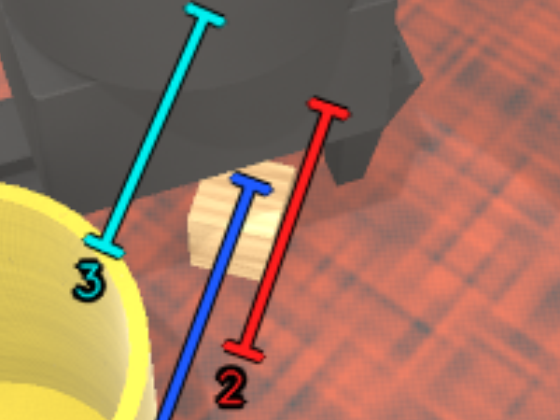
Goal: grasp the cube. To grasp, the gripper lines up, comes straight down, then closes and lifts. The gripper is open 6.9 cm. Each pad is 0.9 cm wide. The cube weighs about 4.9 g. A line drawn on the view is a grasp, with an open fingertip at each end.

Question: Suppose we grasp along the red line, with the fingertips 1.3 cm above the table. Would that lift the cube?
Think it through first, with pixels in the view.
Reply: Open fingertips: (243, 351) and (328, 108)
Way in: clear.
The fingers overlap it by 0.7 cm from their tips.
Width at the pads: 1.9 cm
Once gripped, the pads press on it head-on.
Weight: about 4.9 g
Center of mass: (242, 216), 0.9 cm horizontally from the middle of where it's gripped
The pads can hold that.
Answer: Yes.
